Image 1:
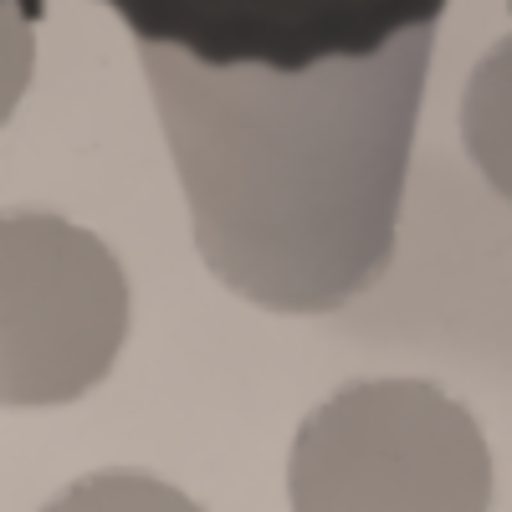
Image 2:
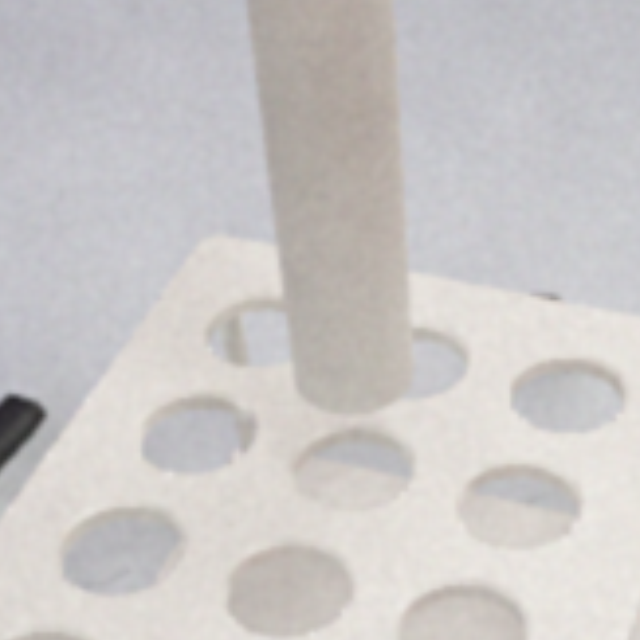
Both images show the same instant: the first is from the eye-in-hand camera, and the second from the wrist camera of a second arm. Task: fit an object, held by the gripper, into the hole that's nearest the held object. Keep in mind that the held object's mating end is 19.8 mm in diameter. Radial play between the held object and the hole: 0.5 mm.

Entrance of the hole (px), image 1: [298, 210]
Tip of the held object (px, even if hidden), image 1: [295, 202]
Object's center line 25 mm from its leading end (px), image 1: [292, 156]
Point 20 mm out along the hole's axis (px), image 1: [296, 177]
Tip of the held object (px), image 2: [354, 379]
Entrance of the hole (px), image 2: [352, 466]
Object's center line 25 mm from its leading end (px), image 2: [342, 251]
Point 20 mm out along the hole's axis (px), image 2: [344, 375]
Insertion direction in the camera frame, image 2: [0.01, 0.62, 0.79]
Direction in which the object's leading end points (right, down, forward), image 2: [0.01, 0.62, 0.79]
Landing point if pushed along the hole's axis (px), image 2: [361, 459]
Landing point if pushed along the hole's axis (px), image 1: [296, 230]

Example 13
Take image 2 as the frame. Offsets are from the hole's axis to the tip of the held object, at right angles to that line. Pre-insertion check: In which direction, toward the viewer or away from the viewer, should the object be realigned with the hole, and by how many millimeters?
Toward the viewer, 1.4 mm

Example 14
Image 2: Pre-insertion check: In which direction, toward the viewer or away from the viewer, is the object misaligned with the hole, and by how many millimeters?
Away from the viewer, 1.4 mm

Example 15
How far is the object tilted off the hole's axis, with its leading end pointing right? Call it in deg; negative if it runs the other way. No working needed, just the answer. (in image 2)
0.0

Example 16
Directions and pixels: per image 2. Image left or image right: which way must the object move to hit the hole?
Image left

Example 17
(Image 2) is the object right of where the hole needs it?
yes
